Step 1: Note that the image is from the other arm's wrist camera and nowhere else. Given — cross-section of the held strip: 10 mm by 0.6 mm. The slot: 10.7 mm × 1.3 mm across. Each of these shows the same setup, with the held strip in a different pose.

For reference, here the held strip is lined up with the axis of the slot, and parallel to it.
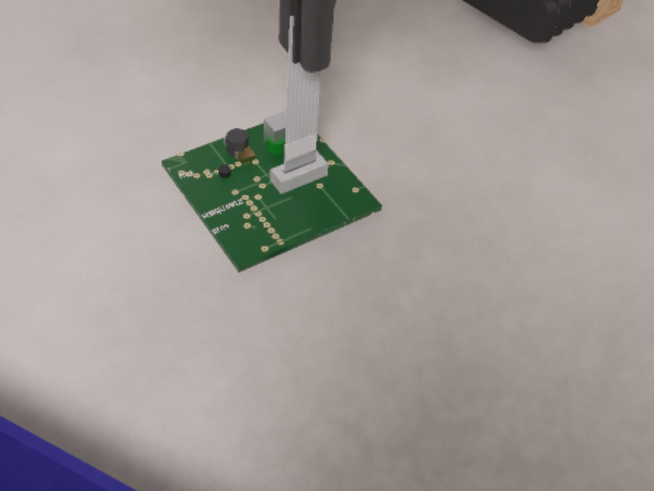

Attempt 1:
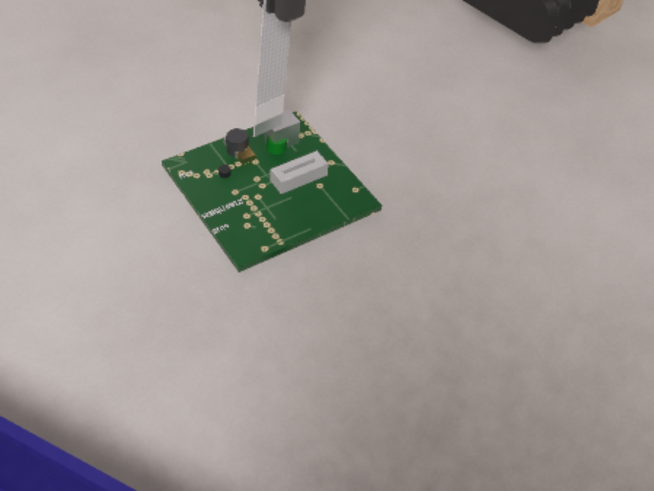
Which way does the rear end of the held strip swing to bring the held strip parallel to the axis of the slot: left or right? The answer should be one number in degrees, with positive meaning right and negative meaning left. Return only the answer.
-3
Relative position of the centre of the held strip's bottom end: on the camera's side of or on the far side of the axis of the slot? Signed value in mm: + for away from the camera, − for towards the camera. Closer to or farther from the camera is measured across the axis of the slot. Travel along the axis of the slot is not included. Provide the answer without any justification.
+1.8
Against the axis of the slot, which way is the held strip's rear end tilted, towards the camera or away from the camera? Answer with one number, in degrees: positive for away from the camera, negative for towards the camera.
+6
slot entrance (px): [299, 165]
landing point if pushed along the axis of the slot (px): [266, 159]
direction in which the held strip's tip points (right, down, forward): [-0.10, 0.78, 0.61]

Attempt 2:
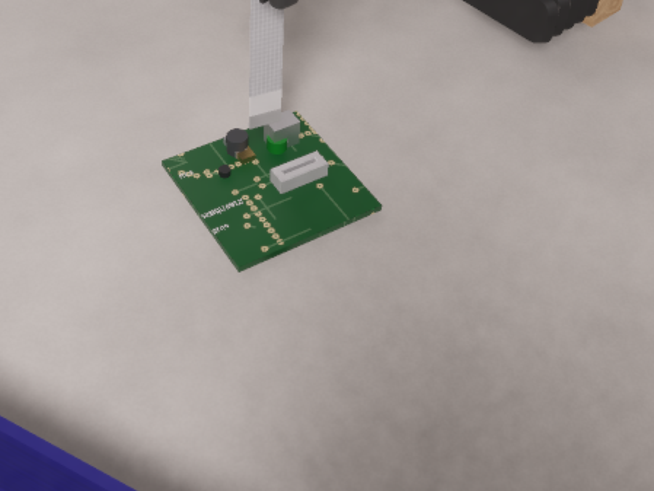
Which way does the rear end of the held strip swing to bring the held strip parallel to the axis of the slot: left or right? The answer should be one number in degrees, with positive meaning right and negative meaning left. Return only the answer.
0
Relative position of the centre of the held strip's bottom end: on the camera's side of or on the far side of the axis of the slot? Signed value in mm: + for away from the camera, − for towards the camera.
+5.1
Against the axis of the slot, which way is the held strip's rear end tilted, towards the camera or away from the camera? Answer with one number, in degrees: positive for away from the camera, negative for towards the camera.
+11
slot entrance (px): [299, 165]
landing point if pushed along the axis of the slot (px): [264, 151]
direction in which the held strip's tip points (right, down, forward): [-0.04, 0.84, 0.54]

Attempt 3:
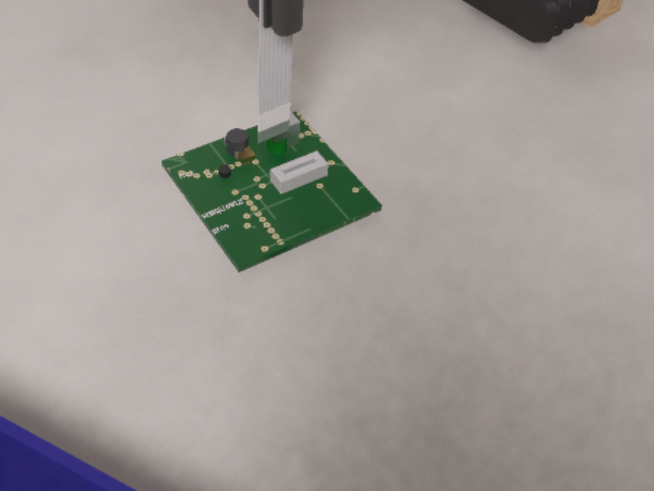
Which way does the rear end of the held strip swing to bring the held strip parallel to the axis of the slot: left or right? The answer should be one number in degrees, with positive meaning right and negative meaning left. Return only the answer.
0
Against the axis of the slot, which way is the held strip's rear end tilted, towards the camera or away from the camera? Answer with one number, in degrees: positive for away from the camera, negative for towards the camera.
0
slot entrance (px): [299, 165]
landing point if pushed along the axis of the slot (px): [272, 164]
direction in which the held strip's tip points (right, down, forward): [-0.04, 0.72, 0.69]

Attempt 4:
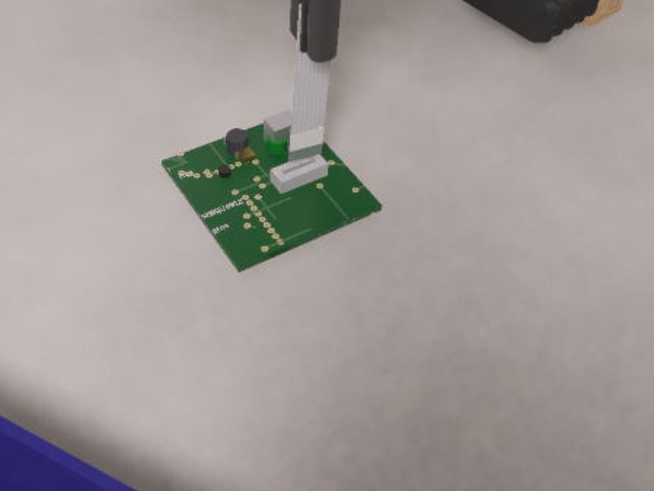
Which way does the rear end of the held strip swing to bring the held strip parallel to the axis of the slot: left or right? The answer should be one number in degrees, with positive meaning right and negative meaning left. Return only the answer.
-1
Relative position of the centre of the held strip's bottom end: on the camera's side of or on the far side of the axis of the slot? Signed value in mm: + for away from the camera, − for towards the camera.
+0.7
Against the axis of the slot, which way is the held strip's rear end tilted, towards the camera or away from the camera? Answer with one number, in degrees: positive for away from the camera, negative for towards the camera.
+1
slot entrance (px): [299, 165]
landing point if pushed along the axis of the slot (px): [304, 163]
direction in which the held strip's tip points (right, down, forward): [-0.06, 0.73, 0.68]

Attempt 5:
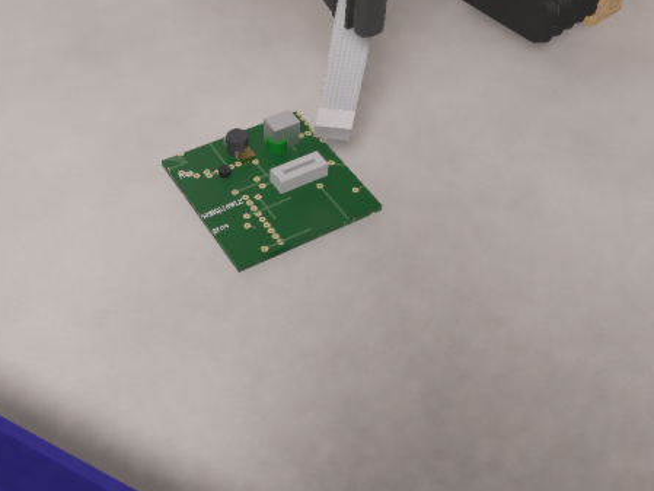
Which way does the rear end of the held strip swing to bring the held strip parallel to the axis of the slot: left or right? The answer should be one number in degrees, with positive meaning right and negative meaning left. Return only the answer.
-5
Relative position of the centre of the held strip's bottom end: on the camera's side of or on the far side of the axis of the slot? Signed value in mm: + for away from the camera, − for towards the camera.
+0.8
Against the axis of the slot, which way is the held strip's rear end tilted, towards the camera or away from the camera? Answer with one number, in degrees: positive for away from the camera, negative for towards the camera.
+4
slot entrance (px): [299, 165]
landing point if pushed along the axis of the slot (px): [329, 165]
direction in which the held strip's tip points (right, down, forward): [-0.14, 0.75, 0.64]

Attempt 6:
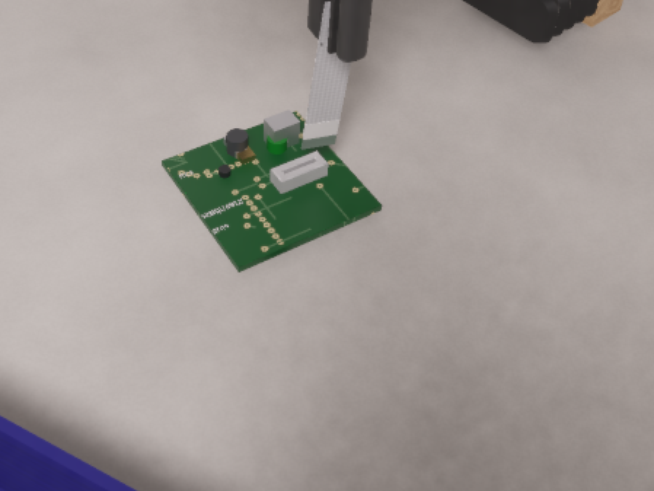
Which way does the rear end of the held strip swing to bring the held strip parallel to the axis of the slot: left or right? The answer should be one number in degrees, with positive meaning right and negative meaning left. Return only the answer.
-4
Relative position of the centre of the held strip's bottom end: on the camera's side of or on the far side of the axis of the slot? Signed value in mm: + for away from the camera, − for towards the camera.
+2.7
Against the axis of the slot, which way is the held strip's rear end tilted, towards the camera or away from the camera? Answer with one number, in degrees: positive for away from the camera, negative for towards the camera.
-4
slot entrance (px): [299, 165]
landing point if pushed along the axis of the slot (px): [317, 159]
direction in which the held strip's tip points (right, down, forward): [-0.11, 0.66, 0.74]

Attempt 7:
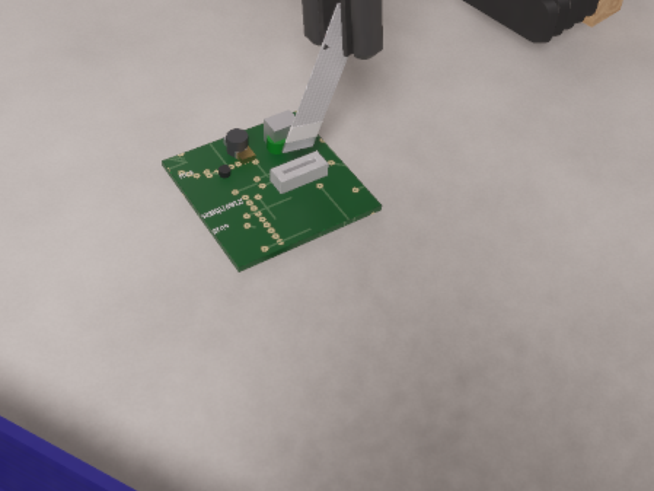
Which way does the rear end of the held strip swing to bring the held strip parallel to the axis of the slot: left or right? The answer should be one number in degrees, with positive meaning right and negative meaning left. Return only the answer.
-13
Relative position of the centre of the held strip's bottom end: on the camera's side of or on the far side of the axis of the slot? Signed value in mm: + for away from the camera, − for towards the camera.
+1.4
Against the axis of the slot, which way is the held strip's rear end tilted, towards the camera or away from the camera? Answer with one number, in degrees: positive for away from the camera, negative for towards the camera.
-1
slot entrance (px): [299, 165]
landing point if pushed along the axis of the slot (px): [296, 161]
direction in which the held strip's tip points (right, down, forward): [-0.27, 0.67, 0.69]
